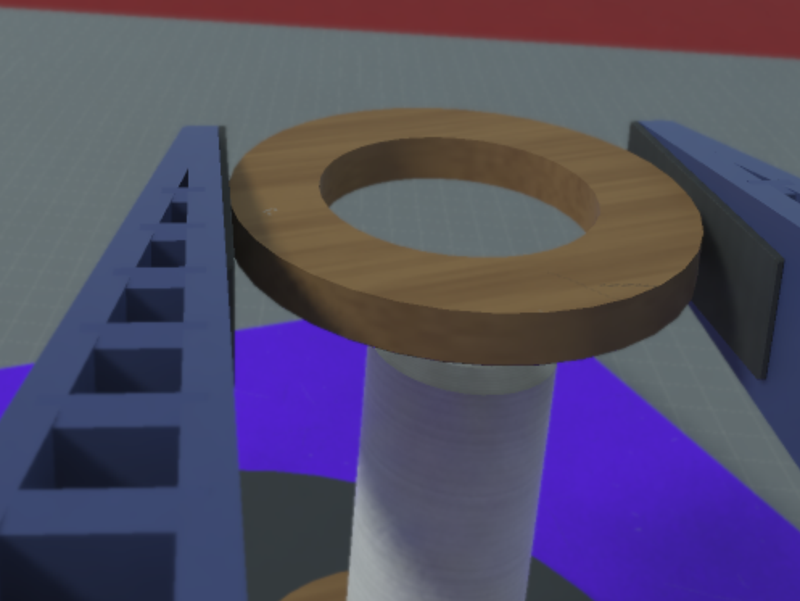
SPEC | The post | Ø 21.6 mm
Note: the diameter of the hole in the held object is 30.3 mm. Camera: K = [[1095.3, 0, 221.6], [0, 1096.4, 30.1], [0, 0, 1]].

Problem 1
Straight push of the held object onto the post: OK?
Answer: Yes. It's lined up and straight, so push it straight on.
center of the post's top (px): [463, 324]
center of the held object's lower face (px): [453, 235]
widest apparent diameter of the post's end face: 156 px
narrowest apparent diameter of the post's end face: 77 px
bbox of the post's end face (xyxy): [387, 287, 541, 367]
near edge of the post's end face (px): [459, 366]
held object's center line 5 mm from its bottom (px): [455, 195]
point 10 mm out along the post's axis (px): [471, 247]
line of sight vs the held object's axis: 63°
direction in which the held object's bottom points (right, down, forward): [0.00, 0.96, 0.29]
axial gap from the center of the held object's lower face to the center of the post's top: 11.9 mm
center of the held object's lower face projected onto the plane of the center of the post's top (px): [443, 329]
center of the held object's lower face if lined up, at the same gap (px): [473, 231]
